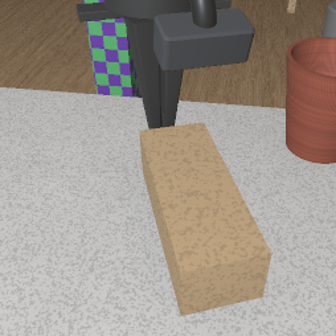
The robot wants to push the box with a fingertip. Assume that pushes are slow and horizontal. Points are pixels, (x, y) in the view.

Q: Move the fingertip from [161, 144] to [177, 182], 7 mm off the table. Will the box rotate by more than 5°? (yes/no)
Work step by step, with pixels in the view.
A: In the view, it goes mostly down.
The center of mass is at [193, 204]. Projected to the push's height, it's at [193, 217].
The push's line passes through the center of mass.
Pushing down, through the center of mass, slides it with almost no turn.
Answer: no
